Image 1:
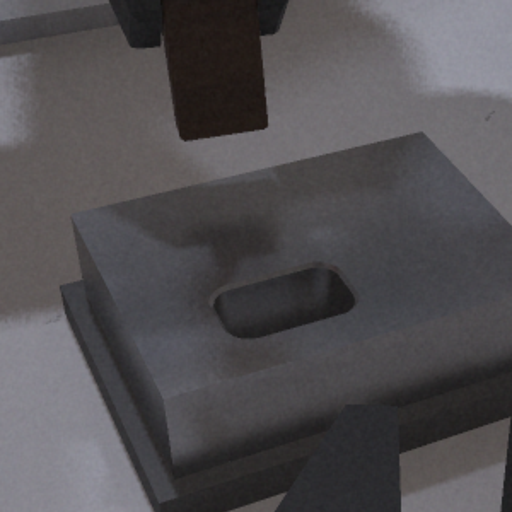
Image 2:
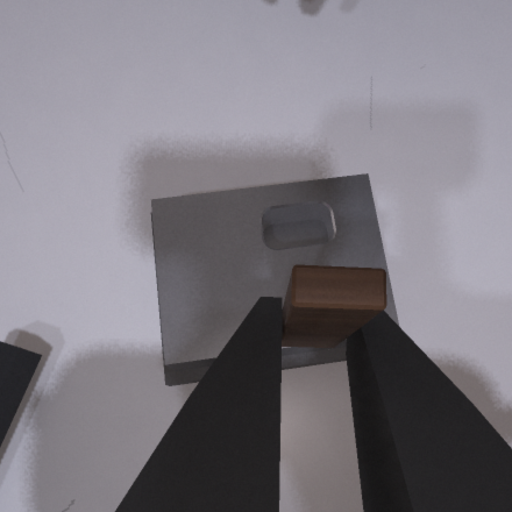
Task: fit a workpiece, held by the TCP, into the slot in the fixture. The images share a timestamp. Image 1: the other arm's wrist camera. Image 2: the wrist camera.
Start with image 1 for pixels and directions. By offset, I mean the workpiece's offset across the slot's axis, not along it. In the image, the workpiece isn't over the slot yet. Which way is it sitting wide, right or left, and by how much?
Left, 8.0 mm
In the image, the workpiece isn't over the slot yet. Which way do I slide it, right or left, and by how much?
Right, 8.0 mm
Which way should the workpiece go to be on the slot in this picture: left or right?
right
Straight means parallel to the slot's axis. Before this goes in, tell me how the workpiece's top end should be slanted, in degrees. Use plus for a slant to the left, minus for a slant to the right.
-2°
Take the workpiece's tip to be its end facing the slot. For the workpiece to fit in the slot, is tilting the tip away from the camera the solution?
Yes
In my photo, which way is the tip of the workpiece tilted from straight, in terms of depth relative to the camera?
Toward the camera
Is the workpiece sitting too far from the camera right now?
Yes
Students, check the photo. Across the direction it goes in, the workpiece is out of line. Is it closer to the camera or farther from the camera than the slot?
Farther
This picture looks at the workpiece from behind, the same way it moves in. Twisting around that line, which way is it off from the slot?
Clockwise.
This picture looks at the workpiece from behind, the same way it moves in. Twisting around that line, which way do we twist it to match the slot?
Counterclockwise.
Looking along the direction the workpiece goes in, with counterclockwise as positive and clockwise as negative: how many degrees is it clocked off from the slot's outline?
-10°
